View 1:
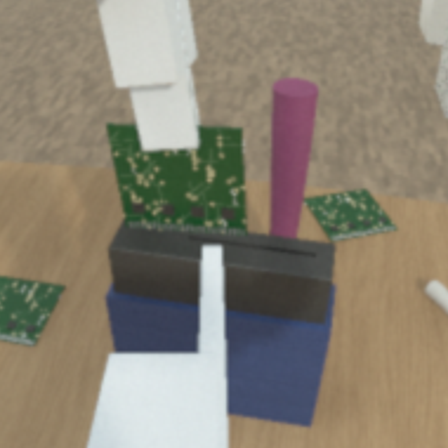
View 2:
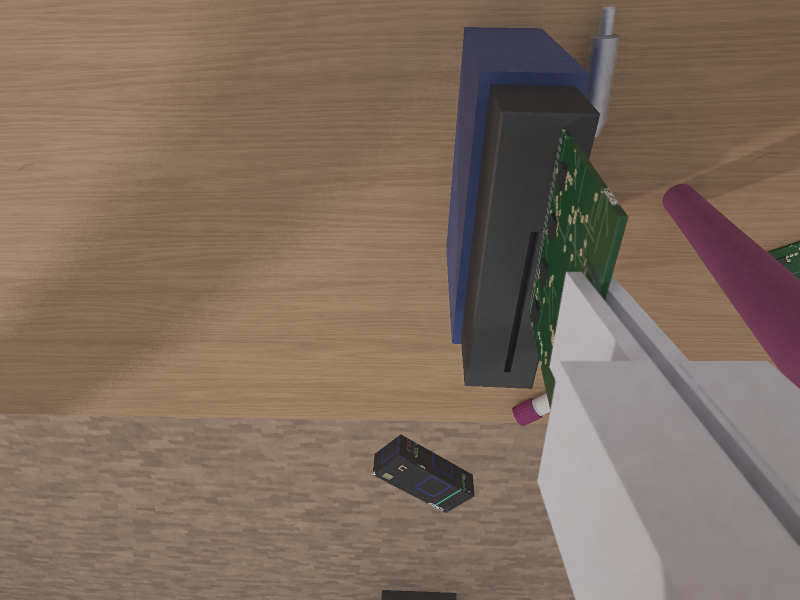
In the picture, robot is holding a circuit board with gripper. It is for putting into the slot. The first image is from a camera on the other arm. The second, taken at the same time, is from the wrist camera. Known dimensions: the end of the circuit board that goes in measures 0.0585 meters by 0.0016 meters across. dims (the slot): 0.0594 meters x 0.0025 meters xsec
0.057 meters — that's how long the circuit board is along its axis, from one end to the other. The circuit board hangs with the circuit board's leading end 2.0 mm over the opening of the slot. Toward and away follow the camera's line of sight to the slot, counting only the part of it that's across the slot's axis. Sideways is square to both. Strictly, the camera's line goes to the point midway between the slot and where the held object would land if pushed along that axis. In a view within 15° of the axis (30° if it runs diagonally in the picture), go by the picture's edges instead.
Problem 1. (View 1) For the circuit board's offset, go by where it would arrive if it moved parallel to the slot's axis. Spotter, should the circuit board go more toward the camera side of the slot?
Yes
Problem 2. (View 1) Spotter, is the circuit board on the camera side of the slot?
No
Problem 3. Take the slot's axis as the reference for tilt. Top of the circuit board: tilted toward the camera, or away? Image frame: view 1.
Toward
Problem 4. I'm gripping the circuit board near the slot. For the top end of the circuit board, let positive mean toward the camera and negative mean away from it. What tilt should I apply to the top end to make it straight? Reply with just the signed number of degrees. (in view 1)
-1.9
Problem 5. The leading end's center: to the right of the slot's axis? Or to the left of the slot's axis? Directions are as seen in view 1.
left
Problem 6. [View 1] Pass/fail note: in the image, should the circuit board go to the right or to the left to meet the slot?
To the right
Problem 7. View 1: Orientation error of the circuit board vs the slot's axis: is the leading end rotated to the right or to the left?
right
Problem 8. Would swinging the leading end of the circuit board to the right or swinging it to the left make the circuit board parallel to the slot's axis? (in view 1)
left
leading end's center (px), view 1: (185, 230)
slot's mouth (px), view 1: (251, 246)
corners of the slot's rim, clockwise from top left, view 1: (189, 235), (315, 253), (315, 256), (188, 239)
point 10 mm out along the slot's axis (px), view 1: (252, 228)
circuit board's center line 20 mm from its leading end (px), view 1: (181, 196)
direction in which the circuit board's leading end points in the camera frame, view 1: [0.07, 0.71, 0.71]
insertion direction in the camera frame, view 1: [0.00, 0.73, 0.68]
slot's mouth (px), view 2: (519, 309)
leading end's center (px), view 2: (545, 229)
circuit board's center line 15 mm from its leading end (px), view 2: (554, 253)
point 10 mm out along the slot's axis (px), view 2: (524, 328)
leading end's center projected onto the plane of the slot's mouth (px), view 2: (544, 226)
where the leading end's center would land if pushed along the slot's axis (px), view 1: (185, 233)
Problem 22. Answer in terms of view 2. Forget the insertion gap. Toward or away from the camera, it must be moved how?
Away from the camera
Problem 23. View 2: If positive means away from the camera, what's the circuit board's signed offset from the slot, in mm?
-28 mm
